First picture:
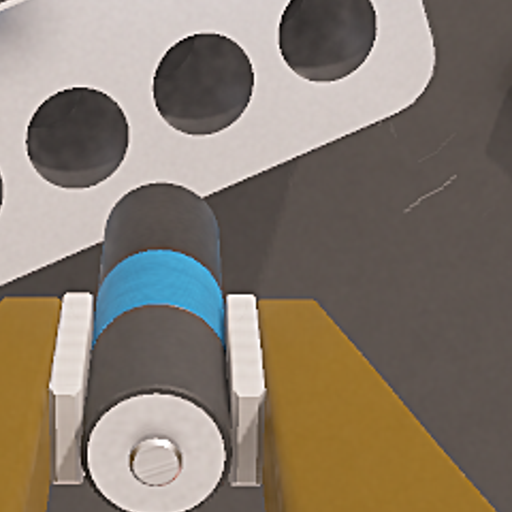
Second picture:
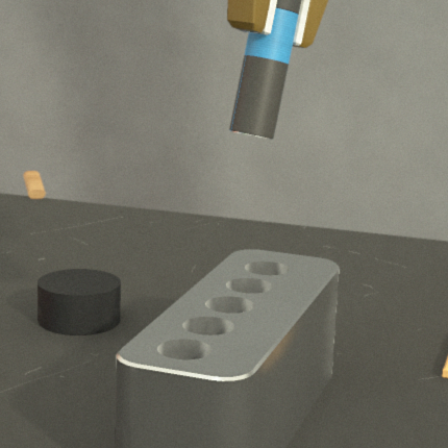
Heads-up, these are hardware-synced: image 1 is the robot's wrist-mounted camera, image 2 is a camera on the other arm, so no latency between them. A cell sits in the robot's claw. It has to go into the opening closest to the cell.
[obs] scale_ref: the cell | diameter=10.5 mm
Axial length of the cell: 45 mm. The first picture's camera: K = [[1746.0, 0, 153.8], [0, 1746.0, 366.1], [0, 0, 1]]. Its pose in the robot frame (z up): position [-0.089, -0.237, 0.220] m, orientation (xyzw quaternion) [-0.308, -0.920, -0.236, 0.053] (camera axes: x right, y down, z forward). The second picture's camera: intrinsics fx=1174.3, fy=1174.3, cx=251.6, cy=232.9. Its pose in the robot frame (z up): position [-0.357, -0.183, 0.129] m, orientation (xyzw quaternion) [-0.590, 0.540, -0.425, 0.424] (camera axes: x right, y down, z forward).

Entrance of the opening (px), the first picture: (78, 138)
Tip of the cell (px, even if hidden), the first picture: (161, 235)
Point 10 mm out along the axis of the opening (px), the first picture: (96, 165)
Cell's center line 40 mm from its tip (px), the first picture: (156, 430)
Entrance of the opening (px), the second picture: (230, 304)
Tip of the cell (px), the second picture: (251, 135)
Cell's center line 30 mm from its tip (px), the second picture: (276, 7)
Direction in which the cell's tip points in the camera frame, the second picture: [-0.20, 0.98, 0.07]
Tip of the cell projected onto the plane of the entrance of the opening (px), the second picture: (243, 306)
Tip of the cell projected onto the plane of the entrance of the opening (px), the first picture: (69, 110)
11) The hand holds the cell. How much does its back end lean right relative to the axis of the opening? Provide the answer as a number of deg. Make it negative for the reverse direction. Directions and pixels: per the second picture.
9
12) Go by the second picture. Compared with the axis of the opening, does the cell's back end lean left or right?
Right
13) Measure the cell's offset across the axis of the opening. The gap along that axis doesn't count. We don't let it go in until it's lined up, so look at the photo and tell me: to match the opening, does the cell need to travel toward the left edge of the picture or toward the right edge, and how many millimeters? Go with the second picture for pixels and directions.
Toward the left edge, 3.3 mm
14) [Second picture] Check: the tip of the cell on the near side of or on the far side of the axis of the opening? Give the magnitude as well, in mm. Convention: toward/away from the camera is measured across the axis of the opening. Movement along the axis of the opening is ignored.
Near side, 1.3 mm
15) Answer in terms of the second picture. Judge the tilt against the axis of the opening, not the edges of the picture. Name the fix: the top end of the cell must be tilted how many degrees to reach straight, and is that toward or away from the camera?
12 degrees toward the camera
